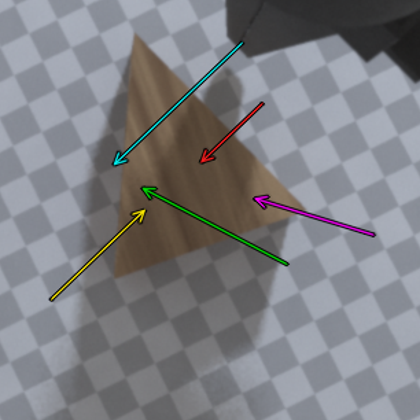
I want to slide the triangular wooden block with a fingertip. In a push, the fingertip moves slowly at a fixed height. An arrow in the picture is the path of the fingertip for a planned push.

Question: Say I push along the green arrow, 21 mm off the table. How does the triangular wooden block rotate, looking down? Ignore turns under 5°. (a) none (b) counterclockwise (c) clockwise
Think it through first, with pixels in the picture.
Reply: The push goes from (286, 264) to (143, 188).
In the picture, it goes mostly left.
The center of mass is at (181, 176).
The push's line passes below the center of mass.
Pushing left, below the center of mass, turns it clockwise.
Answer: c
